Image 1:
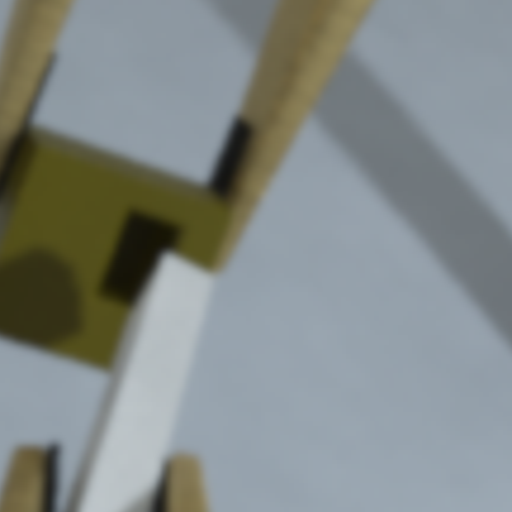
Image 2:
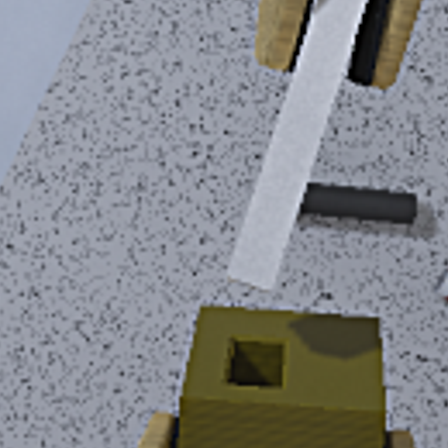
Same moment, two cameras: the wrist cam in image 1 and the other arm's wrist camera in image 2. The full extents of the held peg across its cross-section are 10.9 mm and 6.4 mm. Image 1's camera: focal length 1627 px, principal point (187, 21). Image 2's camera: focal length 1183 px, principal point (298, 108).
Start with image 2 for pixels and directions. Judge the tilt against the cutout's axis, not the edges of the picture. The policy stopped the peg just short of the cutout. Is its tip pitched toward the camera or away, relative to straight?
Its tip is pitched toward the camera.
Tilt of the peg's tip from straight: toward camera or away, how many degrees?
Toward, 25°
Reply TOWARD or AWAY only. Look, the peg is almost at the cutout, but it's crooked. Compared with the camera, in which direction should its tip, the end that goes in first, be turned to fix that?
AWAY
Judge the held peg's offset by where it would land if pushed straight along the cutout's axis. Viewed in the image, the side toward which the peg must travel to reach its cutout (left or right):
Right
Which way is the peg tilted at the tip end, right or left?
Left
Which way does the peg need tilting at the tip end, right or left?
Right
